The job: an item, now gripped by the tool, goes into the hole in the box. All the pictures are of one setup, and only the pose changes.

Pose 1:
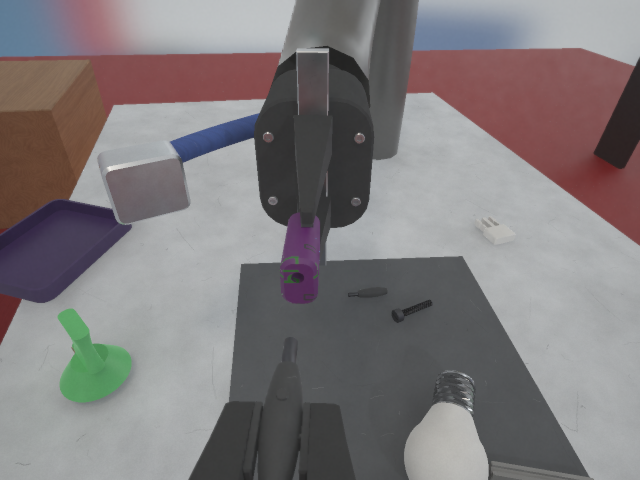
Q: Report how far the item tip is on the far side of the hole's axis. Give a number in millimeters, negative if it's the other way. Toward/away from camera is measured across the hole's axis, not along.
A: 0
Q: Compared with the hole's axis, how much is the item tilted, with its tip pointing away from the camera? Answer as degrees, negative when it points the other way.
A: 0.0
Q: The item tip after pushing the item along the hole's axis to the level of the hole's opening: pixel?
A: [298, 278]

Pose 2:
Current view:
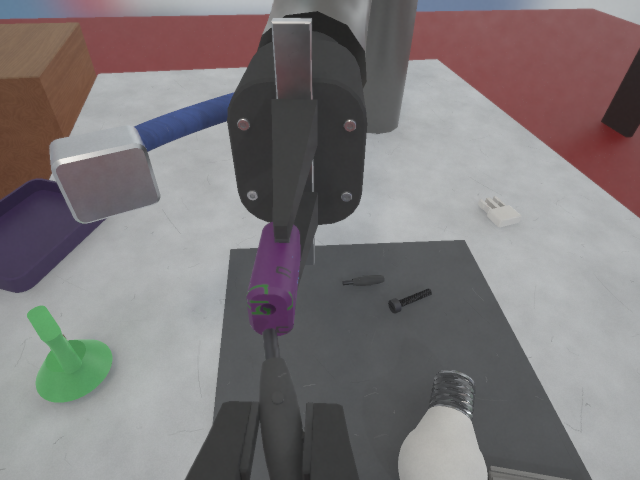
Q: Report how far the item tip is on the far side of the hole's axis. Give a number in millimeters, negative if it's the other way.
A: 2
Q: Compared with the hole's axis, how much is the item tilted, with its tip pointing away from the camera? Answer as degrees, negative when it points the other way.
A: -5.3
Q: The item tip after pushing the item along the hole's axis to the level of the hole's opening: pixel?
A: [272, 315]

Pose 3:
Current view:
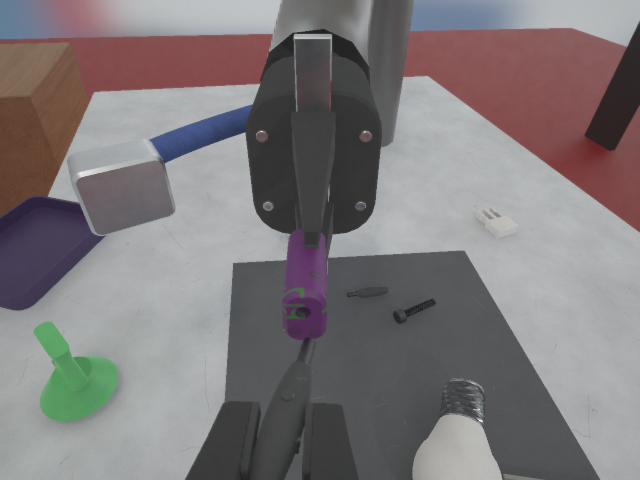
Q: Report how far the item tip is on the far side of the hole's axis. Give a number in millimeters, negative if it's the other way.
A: 4
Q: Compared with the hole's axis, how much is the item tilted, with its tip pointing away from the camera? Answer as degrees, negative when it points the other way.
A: 0.3
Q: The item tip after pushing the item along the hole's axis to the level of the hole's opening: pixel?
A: [310, 323]

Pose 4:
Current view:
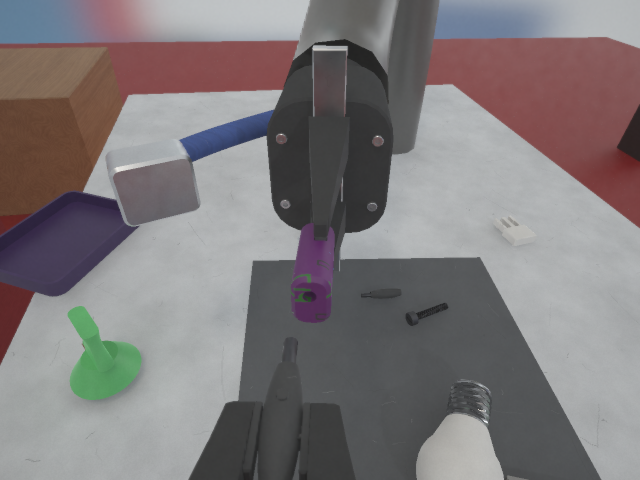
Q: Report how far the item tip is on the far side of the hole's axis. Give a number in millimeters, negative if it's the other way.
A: 1
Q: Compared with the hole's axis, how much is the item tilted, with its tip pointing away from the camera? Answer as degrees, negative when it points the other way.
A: 1.7
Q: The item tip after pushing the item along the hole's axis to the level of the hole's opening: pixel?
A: [298, 296]

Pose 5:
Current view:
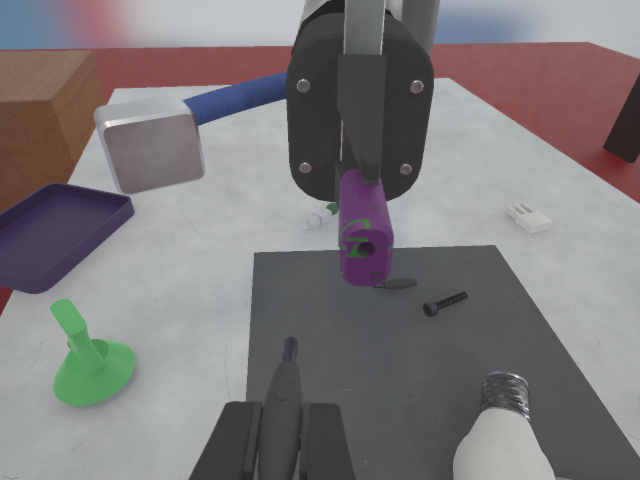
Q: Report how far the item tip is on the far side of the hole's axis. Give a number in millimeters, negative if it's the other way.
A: 28
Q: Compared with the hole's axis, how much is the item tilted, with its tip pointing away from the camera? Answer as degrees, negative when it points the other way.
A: 0.5
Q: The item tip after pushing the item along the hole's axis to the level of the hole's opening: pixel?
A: [291, 334]
